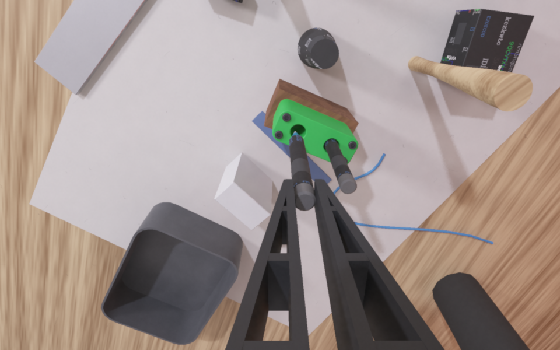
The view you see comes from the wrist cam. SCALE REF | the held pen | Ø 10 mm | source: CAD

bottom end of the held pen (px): (295, 132)
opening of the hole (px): (298, 132)
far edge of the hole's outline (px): (299, 139)
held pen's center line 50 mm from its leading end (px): (298, 158)
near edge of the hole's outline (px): (297, 124)
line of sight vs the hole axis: 18°
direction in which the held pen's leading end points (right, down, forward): [0.00, -0.43, 0.90]
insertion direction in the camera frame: [0.00, -0.43, 0.91]
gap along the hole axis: 17.0 mm
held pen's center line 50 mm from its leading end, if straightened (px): (298, 158)
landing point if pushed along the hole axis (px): (294, 125)
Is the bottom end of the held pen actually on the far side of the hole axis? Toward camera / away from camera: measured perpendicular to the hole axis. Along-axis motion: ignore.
no
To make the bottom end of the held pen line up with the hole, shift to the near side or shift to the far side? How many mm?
far side, 6.0 mm
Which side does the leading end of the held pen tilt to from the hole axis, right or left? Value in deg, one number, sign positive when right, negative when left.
0
